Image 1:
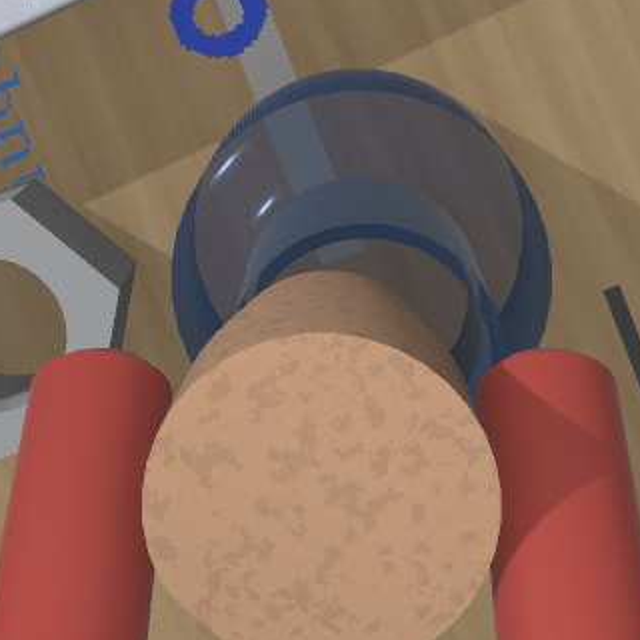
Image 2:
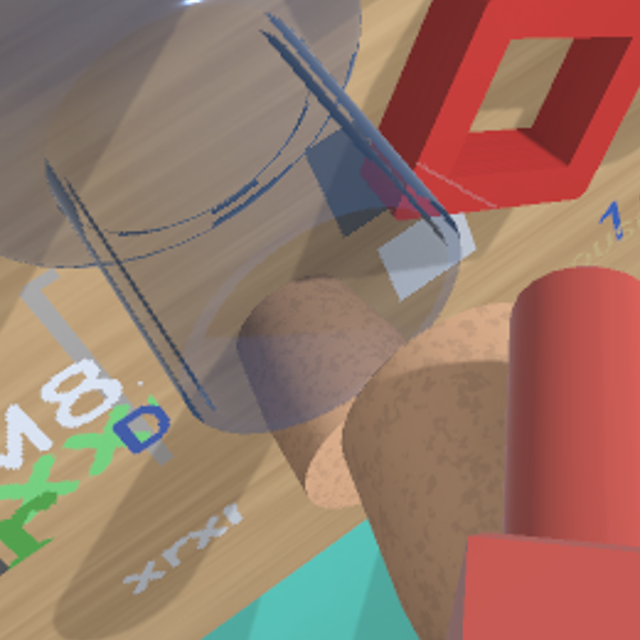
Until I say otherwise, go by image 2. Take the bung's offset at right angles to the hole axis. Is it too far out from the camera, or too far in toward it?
Too far in toward the camera, 2.0 mm.
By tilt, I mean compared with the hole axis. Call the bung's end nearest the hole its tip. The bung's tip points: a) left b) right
b
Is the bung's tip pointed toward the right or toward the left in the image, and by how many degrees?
Toward the right, 2°
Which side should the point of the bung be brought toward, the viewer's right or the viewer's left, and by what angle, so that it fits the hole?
The viewer's left, 2°
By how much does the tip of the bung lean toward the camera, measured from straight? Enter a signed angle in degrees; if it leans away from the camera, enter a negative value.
-2°
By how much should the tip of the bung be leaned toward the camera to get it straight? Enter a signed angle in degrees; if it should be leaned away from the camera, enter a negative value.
2°
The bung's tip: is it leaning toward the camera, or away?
away
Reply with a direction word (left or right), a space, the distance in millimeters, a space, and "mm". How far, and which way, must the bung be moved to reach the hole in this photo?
left 4.2 mm
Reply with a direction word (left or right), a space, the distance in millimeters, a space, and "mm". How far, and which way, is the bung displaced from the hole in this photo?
right 4.2 mm
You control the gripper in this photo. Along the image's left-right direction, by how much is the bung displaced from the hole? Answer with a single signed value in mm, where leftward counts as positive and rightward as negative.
-4.2 mm
